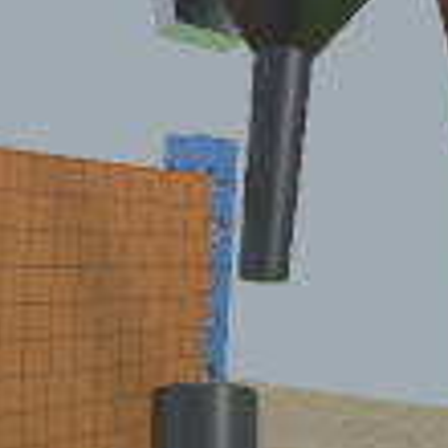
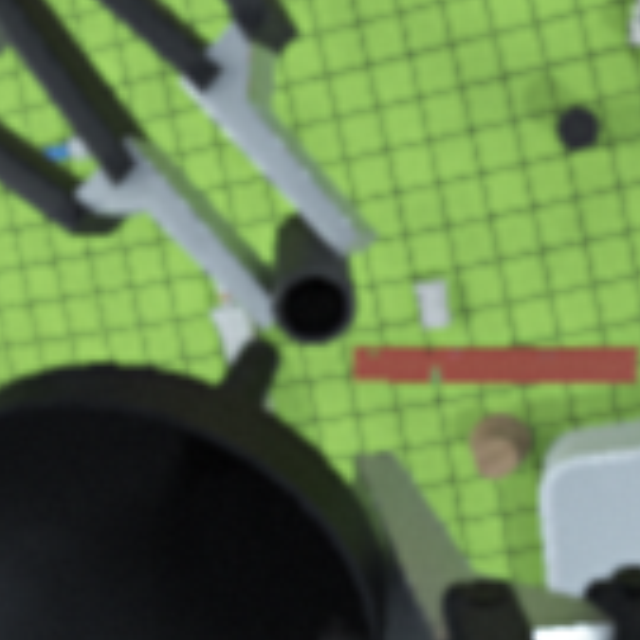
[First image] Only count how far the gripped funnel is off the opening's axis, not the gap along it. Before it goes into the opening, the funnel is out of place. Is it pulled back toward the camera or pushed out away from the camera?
Pulled back

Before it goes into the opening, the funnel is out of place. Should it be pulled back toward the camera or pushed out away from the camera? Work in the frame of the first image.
Pushed out

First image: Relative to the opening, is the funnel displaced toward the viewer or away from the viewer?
Toward the viewer

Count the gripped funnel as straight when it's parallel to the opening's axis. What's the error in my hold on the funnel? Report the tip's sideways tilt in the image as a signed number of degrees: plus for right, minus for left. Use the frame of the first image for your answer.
-6°

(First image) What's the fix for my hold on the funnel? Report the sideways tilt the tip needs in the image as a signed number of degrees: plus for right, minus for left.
6°

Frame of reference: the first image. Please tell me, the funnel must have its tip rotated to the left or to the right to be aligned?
To the right.

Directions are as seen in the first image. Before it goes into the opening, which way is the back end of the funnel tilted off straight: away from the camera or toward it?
The back end is tilted 8° toward the camera.

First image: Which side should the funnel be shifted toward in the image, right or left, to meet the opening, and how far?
Left, 9 mm
